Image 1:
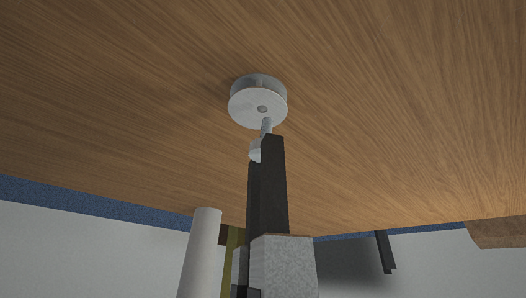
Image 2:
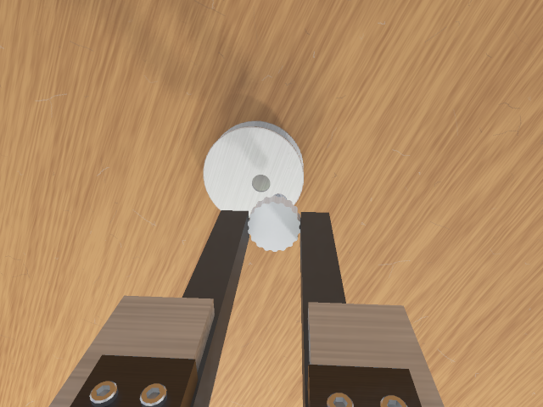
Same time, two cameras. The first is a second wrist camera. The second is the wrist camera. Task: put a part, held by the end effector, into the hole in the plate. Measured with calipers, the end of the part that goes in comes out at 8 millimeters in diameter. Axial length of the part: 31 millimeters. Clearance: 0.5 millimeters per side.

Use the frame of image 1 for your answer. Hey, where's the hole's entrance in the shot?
(262, 109)
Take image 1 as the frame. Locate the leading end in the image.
(267, 120)
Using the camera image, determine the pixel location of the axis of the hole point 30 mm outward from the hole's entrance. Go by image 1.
(260, 139)
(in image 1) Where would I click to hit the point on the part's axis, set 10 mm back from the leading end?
(266, 130)
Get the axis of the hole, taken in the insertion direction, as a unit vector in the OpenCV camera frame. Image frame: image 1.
[0.04, -0.84, 0.54]
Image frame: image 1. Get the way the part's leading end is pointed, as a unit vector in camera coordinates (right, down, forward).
[0.11, -0.83, 0.55]
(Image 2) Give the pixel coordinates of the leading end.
(278, 201)
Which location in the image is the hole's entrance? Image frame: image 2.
(261, 183)
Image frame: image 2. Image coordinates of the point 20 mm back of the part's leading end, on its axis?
(275, 217)
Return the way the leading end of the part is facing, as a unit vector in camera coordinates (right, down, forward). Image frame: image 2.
[0.08, -0.30, 0.95]
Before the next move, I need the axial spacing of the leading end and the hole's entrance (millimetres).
18
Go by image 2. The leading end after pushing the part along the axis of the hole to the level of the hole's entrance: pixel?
(280, 187)
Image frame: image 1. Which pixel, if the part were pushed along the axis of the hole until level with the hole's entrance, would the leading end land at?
(268, 101)
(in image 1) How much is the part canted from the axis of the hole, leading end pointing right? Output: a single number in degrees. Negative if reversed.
4
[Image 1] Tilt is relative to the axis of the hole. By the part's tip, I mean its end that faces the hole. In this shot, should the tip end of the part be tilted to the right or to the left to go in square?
It should be tilted to the left.
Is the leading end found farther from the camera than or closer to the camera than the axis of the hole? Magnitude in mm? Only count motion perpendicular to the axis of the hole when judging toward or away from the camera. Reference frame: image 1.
9 mm closer
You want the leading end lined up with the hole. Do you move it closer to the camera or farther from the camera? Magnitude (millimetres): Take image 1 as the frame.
9 mm farther
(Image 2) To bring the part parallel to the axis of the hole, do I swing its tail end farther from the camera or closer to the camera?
Farther
